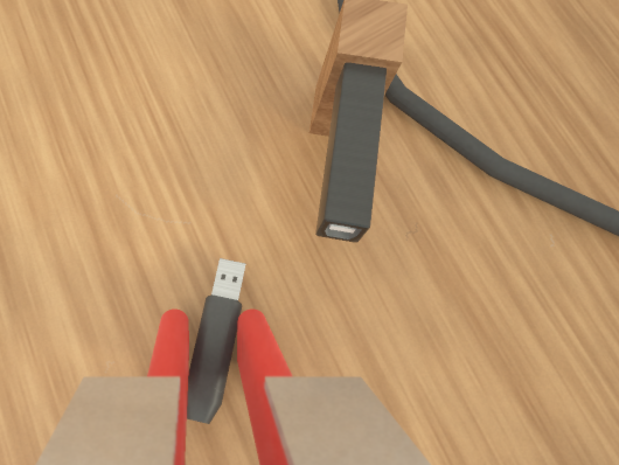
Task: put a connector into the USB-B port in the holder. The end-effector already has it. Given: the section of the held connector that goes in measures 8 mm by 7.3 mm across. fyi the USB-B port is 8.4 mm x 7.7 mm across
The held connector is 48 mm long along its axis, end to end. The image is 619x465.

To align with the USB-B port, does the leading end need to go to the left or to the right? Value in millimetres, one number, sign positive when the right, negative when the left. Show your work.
Leading end at [232, 264], USB-B port at [341, 232]
Gap along the axis ≈ 6.6 mm
Pushed straight in, it lands at [235, 244]
Its miss has a component of 102.0 px to the left
Scale that way ≈ 3.52 px/mm
Offset = 102.0 / 3.52 = 29.0 mm
So: 29.0
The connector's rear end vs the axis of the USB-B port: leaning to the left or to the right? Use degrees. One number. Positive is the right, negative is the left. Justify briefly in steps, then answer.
Leading end at [232, 264]
30 mm back along its center line: [211, 359]
If it were straight, that would be at [214, 360]
The difference has a component of 3.4 px to the left
At about 3.41 px/mm, that's 3.4 / 3.41 = 1.0 mm
Its rear end leans asin(1.0 / 30) = 2° that way, so its leading end points to the right
So: -2
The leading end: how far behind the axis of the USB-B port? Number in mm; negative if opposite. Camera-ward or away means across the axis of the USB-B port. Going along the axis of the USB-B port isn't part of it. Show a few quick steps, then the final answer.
Leading end at [232, 264], USB-B port at [341, 232]
Gap along the axis ≈ 6.6 mm
Pushed straight in, it lands at [235, 244]
Its miss has a component of 26.4 px away from the viewer
Scale that way ≈ 1.34 px/mm
Offset = 26.4 / 1.34 = 19.7 mm
So: 19.7
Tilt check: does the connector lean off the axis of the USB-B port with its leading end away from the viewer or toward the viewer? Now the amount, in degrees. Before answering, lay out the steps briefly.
If it were straight, the connector would be seen about 71° from end-on
It's seen about 71° from end-on
Its rear end leans 71 - 71 = 0°
So: 0°
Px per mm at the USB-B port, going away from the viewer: 1.6
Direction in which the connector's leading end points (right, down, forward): [0.22, -0.94, 0.26]
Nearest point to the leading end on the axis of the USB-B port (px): [338, 255]
